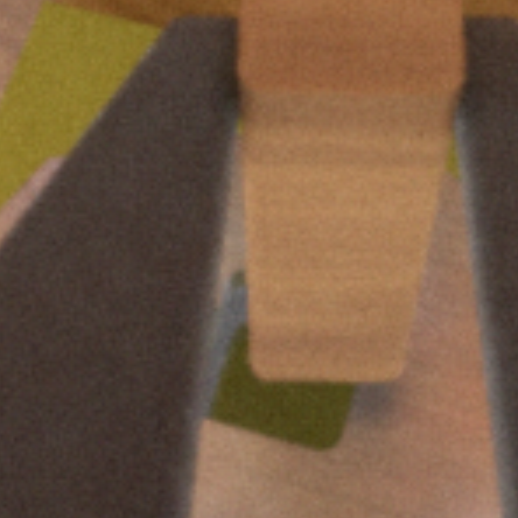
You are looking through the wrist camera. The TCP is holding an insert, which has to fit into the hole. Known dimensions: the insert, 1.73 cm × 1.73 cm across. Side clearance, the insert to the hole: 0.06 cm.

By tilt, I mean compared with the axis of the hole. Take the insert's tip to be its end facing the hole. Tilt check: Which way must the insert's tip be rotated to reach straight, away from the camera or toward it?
The tip must be rotated 5° toward the camera.
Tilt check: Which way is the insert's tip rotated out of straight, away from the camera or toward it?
The tip is rotated 5° away from the camera.
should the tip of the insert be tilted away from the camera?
no
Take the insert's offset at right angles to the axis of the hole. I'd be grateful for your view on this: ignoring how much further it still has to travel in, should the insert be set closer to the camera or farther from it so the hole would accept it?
closer
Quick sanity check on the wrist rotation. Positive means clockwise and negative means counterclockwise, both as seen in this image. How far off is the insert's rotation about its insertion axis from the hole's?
-15°
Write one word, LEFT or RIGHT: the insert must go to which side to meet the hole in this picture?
LEFT
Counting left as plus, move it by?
5 mm
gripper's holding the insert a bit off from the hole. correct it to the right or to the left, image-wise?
to the left
